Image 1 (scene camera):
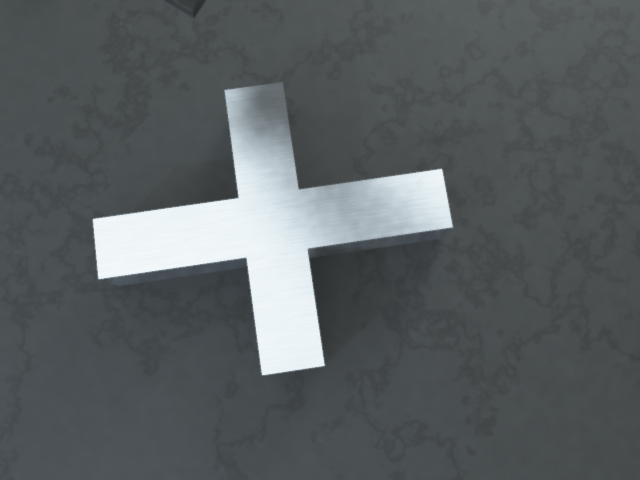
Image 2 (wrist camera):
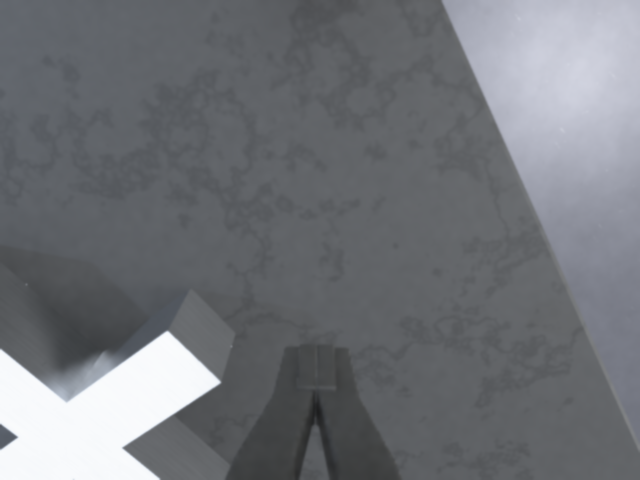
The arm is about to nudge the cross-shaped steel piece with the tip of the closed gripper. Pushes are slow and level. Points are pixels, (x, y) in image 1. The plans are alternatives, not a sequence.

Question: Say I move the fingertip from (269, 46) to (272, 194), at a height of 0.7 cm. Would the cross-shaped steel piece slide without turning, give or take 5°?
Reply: Yes

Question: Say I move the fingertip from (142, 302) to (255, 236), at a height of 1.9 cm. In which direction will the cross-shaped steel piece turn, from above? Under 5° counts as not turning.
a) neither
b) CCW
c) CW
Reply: c

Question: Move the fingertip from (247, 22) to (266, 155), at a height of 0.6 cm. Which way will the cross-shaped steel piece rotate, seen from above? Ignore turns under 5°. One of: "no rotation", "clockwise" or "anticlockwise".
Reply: no rotation

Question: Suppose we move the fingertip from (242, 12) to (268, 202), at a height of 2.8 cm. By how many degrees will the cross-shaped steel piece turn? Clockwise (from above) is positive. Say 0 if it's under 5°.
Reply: 0

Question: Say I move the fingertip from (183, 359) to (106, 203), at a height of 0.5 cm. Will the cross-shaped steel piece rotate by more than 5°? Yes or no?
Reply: Yes

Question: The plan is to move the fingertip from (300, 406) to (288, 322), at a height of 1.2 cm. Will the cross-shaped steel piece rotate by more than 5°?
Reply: No.

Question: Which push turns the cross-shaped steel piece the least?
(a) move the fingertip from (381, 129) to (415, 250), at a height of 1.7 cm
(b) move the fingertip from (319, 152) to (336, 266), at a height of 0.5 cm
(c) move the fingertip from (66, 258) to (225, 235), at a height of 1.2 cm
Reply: (c)

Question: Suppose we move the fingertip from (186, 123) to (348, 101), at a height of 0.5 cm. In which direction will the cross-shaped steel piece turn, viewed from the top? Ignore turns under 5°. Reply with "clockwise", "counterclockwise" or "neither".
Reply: clockwise

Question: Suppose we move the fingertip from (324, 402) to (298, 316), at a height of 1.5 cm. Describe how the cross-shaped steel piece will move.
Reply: It slides along with almost no turn.
